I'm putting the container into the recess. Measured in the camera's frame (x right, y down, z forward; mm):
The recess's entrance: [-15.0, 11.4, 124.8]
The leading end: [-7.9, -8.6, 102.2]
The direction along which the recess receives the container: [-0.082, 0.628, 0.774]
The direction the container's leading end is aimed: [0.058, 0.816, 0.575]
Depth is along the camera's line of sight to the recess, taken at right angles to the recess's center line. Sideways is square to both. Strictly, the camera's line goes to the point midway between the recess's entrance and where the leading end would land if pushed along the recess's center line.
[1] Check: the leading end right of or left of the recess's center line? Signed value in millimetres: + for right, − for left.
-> +5
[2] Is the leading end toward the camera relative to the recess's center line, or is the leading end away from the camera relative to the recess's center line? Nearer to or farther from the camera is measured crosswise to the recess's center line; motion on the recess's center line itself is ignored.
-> away
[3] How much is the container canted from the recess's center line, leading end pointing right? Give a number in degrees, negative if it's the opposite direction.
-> +7
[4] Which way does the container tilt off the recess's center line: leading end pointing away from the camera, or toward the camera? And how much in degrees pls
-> toward, 16°
